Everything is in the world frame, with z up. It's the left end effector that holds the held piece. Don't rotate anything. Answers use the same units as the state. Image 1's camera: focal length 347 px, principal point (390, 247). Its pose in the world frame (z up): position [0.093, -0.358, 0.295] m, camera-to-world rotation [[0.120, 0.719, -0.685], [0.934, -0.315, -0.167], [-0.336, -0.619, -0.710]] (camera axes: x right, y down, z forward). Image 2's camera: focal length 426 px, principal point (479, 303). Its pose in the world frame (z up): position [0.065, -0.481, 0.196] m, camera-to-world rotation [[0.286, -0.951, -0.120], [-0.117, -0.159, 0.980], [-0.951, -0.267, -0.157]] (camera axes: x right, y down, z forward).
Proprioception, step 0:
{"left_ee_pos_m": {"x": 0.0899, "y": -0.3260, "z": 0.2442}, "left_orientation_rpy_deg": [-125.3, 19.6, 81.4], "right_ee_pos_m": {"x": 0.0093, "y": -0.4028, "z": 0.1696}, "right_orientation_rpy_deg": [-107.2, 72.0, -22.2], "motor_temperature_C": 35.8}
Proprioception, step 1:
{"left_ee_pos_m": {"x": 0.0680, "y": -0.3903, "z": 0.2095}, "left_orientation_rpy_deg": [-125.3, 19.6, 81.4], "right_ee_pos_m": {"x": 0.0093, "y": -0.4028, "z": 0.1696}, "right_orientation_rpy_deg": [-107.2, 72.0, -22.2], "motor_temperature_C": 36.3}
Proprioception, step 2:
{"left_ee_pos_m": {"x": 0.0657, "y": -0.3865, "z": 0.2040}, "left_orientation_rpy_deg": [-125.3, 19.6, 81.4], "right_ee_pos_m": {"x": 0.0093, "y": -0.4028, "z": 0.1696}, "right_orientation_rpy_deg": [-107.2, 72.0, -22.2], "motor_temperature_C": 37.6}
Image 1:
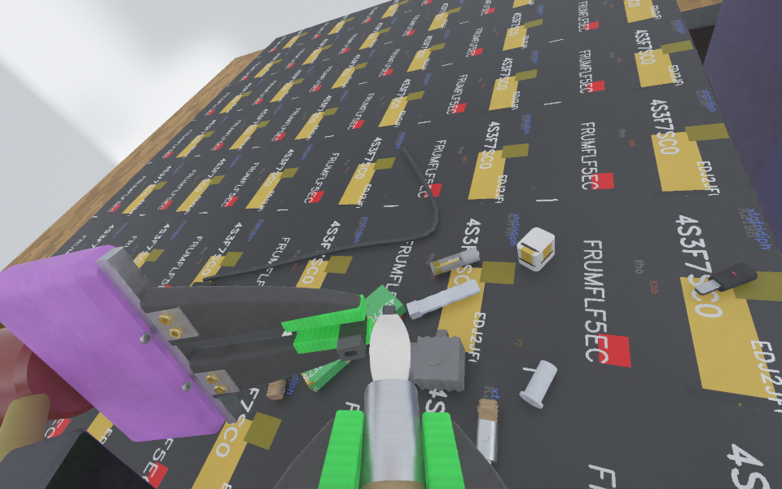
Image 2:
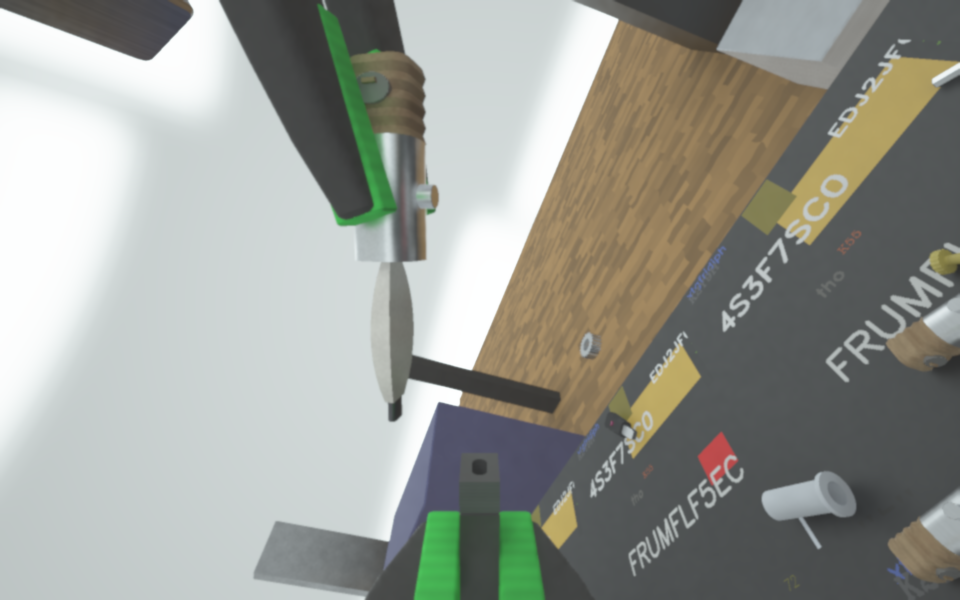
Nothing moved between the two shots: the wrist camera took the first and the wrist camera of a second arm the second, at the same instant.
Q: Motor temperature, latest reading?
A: 37.6 C

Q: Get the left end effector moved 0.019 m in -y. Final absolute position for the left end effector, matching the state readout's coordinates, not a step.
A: {"x": 0.0657, "y": -0.4055, "z": 0.2040}

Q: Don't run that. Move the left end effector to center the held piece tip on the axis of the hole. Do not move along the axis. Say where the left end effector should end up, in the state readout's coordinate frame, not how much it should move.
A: {"x": 0.0706, "y": -0.4094, "z": 0.1878}
